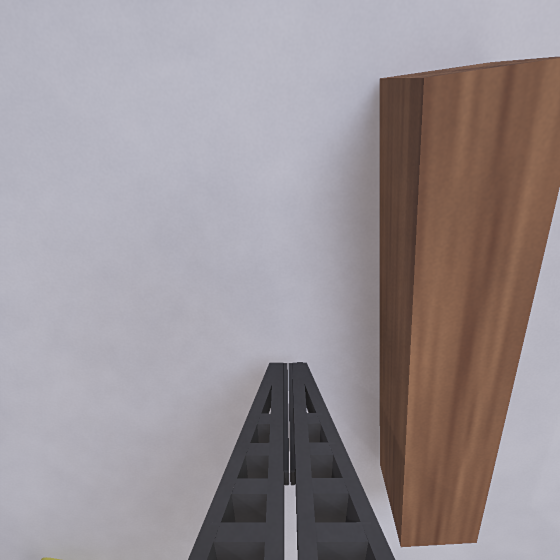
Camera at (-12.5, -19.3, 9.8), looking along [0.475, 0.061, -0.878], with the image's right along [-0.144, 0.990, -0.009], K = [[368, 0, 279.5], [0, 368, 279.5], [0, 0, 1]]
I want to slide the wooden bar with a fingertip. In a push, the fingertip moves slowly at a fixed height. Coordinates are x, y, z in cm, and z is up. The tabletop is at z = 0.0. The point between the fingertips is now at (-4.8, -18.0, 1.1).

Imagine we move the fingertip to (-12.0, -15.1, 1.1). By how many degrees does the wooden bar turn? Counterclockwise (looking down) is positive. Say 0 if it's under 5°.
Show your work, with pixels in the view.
The push goes from (288, 368) to (470, 137).
In the view, it goes mostly up.
The center of mass is at (436, 352). Projected to the push's height, it's at (431, 343).
The push's line passes left of the center of mass.
Pushing up, left of the center of mass, turns it clockwise.
Answer: -17

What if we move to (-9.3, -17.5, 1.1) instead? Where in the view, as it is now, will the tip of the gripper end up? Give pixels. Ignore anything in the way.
(336, 237)

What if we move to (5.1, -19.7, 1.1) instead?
(215, 536)

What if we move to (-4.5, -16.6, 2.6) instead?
(338, 418)

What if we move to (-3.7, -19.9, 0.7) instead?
(228, 378)

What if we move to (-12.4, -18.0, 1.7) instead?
(348, 97)
